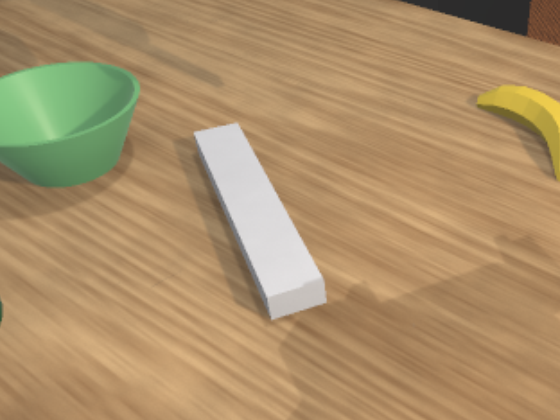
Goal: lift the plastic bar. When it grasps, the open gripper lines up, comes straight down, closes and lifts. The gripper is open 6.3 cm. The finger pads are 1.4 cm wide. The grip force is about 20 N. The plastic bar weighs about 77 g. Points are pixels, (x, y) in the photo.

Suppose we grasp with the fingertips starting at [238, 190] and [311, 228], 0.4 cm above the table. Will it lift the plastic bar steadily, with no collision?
No.
